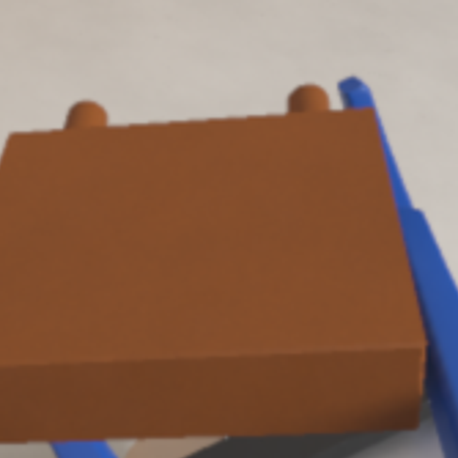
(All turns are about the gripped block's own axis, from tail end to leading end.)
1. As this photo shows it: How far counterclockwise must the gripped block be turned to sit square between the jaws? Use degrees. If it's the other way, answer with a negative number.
-7
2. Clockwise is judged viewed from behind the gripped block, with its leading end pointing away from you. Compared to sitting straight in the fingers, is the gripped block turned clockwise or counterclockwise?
counterclockwise
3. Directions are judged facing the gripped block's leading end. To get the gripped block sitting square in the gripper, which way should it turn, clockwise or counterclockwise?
counterclockwise
